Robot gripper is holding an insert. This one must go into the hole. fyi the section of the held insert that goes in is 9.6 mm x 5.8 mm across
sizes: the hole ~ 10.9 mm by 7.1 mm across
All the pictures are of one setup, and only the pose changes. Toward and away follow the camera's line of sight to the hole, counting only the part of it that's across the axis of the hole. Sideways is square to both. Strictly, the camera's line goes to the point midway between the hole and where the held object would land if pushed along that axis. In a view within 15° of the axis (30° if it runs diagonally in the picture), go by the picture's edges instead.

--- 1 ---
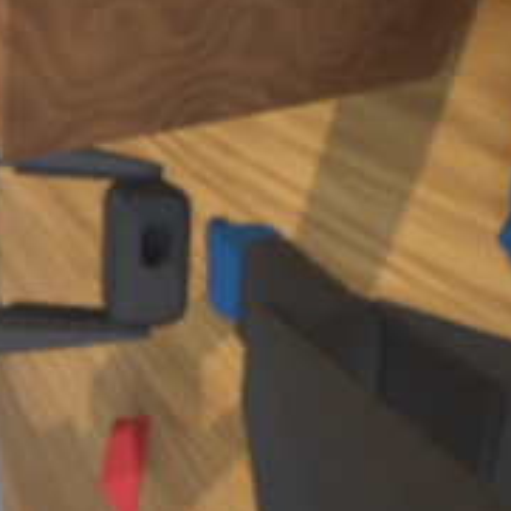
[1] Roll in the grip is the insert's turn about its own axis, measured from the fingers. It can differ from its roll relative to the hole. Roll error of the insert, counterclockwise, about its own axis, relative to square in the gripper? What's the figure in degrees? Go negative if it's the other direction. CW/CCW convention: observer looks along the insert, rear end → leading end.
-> 0
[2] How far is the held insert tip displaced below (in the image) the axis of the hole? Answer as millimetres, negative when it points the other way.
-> -4.2
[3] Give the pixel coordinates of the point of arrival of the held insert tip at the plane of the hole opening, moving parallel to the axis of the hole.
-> [205, 227]
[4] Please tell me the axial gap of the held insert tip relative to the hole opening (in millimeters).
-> 12.0 mm

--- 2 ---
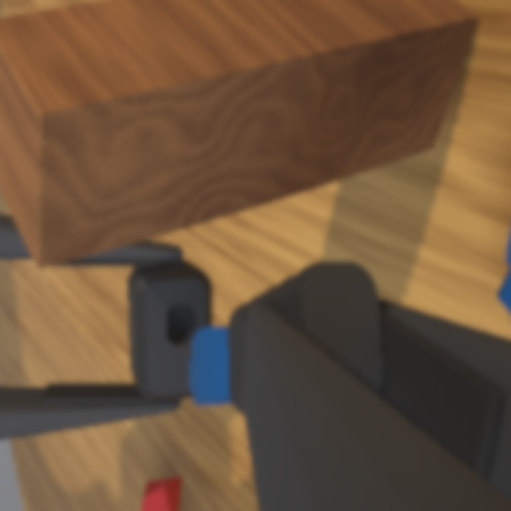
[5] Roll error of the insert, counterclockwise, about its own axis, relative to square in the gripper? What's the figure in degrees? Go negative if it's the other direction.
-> 0
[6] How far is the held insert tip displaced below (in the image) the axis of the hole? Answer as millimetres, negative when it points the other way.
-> 5.0
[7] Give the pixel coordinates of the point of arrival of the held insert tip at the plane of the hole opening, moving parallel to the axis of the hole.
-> [181, 344]
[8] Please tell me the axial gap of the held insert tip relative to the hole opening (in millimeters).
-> 25.1 mm

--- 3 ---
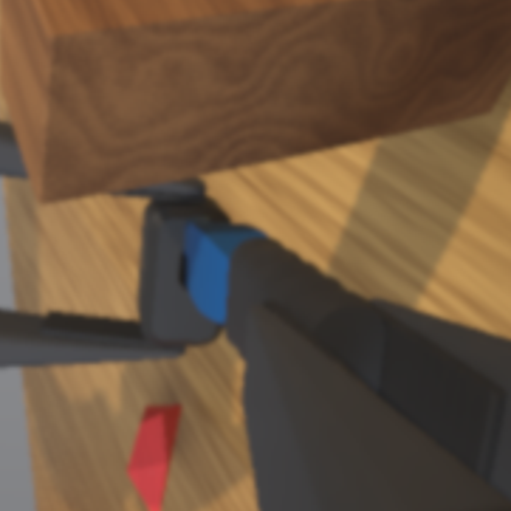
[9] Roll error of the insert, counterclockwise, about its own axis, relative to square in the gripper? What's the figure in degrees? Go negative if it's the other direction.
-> 0
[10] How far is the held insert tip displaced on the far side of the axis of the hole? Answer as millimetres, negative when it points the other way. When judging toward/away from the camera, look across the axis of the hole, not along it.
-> -8.2
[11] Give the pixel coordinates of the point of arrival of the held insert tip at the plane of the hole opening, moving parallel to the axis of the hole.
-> [192, 229]
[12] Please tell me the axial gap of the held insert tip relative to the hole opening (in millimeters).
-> 7.1 mm

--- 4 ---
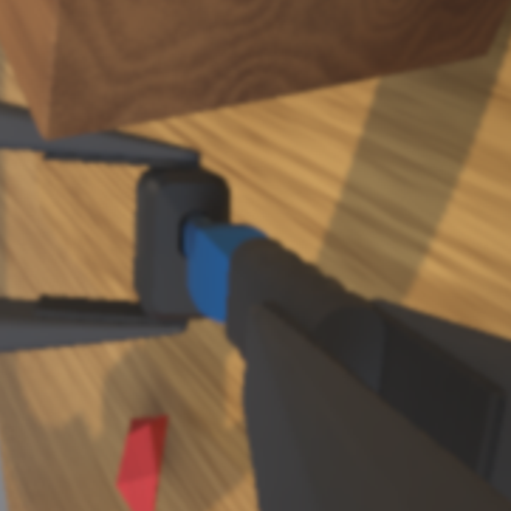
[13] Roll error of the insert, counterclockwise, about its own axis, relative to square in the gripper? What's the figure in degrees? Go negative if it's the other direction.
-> 0
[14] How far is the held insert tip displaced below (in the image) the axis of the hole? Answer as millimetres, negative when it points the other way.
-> 0.0
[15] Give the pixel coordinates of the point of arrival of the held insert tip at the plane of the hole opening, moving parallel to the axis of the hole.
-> [194, 235]
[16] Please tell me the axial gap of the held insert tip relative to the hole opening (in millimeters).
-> 2.7 mm

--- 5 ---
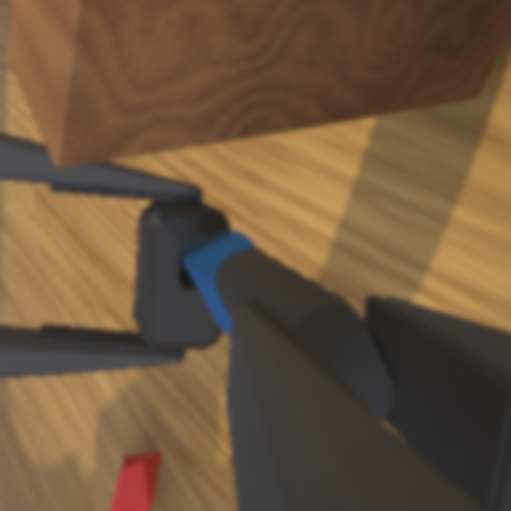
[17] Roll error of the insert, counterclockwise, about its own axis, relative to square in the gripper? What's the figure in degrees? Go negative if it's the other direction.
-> 30
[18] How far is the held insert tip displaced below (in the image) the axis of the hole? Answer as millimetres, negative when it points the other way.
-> -3.9
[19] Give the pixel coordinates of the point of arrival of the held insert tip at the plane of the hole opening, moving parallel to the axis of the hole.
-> [194, 250]
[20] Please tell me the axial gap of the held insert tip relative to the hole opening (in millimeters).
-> 7.5 mm

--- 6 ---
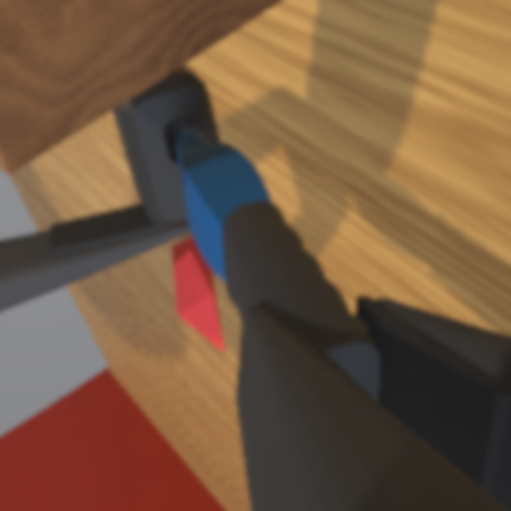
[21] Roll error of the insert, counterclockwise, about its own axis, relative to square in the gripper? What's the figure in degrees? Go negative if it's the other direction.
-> 12
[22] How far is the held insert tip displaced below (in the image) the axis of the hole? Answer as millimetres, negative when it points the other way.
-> 0.3
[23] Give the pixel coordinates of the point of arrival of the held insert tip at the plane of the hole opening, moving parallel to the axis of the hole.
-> [184, 142]
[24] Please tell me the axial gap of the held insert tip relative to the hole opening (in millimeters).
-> 4.2 mm
